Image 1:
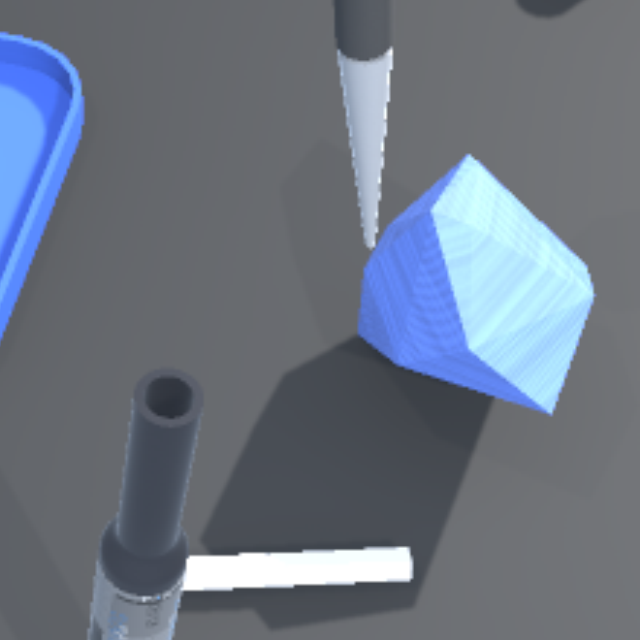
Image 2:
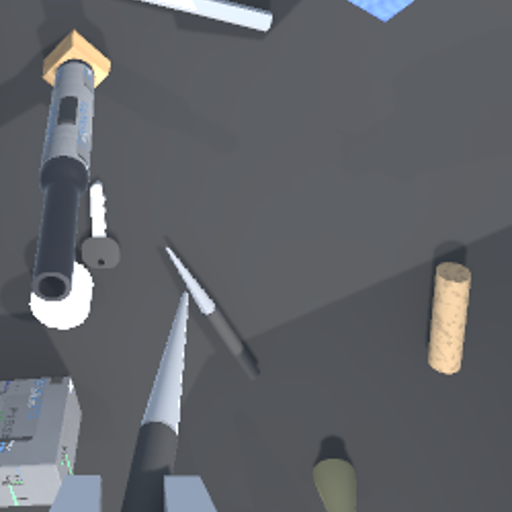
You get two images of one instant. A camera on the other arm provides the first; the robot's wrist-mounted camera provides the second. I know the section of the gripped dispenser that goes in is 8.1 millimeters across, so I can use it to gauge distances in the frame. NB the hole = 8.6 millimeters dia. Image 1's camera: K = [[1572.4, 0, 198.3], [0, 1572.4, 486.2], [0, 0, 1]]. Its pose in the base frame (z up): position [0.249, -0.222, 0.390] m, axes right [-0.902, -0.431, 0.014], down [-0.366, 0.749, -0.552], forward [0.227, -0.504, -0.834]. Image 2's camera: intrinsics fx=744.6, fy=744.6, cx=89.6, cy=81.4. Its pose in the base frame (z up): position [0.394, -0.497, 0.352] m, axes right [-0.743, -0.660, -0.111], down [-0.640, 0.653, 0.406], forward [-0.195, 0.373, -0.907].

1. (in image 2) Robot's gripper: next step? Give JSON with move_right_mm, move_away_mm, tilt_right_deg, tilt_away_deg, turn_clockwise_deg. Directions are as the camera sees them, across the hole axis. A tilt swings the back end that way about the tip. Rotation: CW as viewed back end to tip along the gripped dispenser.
{"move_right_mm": -38.0, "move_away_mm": 13.1, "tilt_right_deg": 12, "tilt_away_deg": 3, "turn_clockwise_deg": 0}
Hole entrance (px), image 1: x=169, y=397
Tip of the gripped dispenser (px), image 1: x=370, y=244
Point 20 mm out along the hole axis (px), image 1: x=180, y=326
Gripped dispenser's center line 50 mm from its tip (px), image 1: x=364, y=21
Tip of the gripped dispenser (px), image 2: x=185, y=294
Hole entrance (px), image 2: x=51, y=287
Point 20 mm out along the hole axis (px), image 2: x=46, y=338
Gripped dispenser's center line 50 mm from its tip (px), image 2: x=155, y=450
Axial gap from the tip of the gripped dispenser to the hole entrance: 16 mm
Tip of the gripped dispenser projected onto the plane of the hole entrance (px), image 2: x=181, y=255
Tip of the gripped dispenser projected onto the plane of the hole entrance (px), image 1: x=352, y=301
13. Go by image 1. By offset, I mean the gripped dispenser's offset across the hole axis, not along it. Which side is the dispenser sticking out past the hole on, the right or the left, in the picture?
right
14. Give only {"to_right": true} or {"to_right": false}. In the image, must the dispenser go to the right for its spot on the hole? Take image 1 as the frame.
{"to_right": false}
